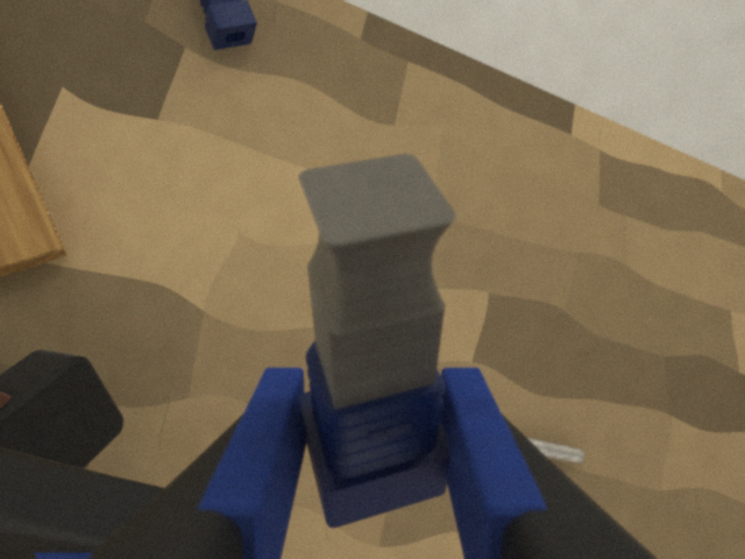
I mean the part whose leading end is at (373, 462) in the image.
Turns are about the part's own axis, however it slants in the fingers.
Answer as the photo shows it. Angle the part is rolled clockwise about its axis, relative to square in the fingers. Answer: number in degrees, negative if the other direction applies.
-17
